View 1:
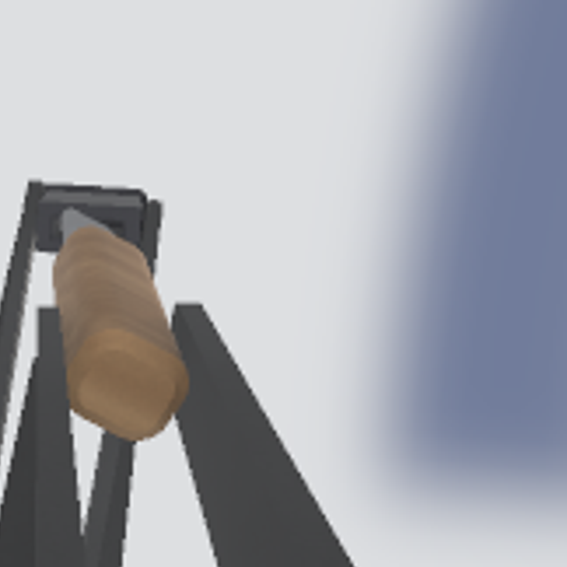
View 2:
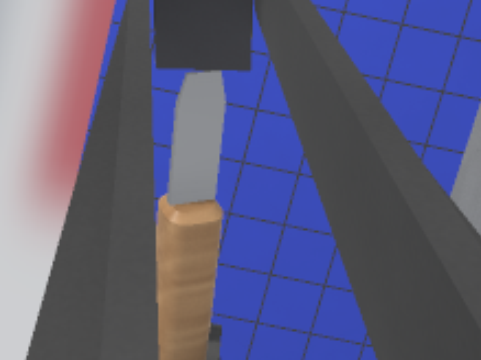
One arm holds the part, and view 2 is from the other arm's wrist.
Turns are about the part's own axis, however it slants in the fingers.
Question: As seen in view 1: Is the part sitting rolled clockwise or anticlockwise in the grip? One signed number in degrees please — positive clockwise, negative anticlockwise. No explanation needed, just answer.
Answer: 30

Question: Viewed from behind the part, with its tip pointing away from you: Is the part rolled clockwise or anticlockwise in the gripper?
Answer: Clockwise

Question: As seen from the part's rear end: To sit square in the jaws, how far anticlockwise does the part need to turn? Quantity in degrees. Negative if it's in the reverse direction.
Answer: 30
